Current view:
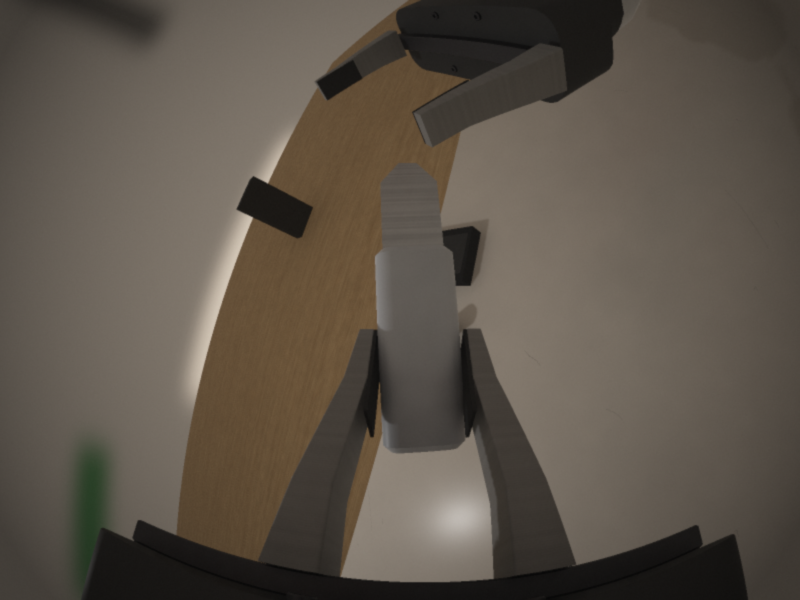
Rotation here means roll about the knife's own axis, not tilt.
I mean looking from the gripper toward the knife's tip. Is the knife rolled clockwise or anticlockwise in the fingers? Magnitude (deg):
4° clockwise
